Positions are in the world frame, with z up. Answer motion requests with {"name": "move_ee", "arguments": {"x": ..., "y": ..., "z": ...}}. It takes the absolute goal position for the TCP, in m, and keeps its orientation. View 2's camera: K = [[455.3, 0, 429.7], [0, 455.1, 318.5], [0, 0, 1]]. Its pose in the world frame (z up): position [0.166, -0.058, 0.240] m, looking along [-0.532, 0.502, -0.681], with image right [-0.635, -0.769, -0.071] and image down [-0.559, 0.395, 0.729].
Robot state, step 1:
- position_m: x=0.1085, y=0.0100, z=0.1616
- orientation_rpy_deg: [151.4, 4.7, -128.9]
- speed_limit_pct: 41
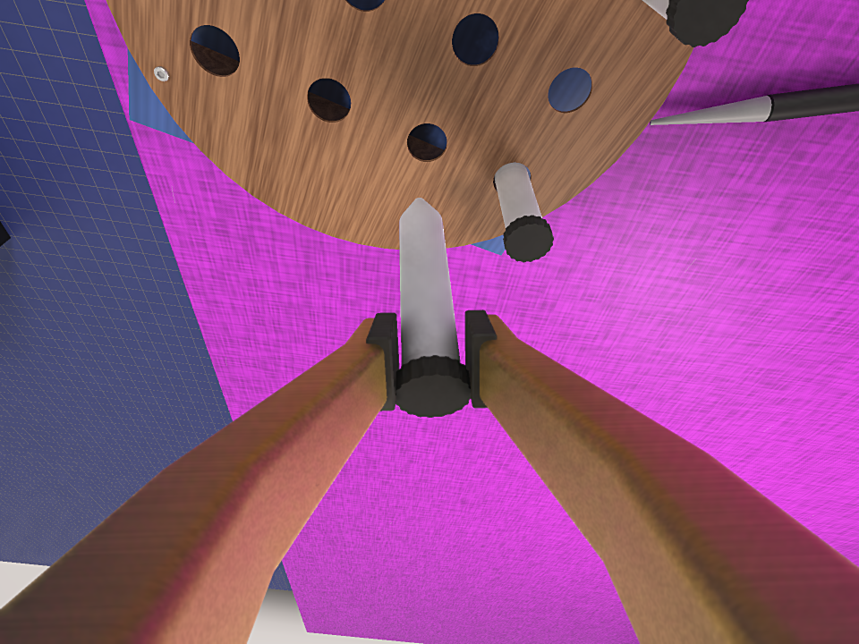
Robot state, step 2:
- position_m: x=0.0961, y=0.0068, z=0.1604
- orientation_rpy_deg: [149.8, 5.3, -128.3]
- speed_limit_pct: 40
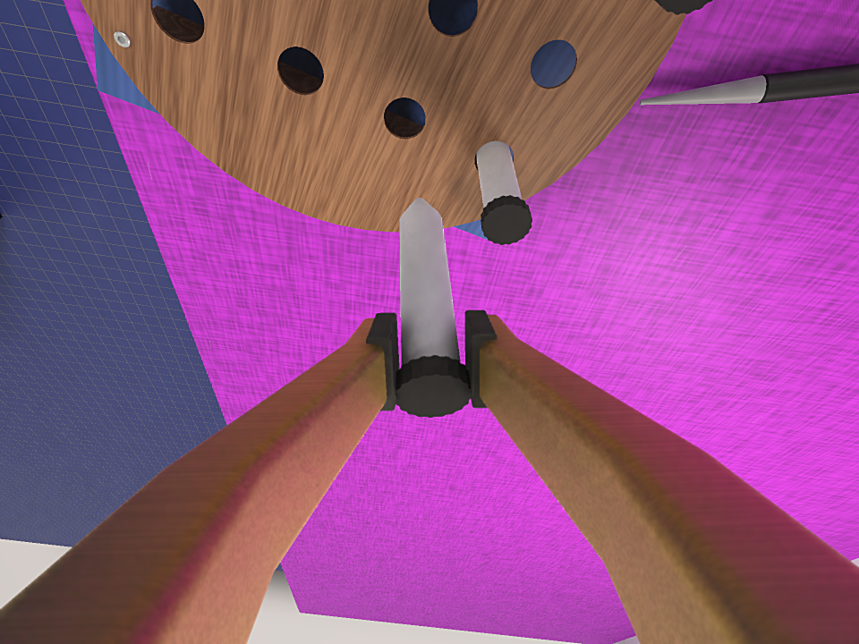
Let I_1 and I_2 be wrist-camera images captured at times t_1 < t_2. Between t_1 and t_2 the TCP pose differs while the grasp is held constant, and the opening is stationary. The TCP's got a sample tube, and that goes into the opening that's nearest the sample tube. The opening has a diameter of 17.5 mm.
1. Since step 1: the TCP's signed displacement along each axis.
x=-0.0124, y=-0.0032, z=-0.0012
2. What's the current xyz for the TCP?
x=0.0961, y=0.0068, z=0.1604
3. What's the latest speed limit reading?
40%
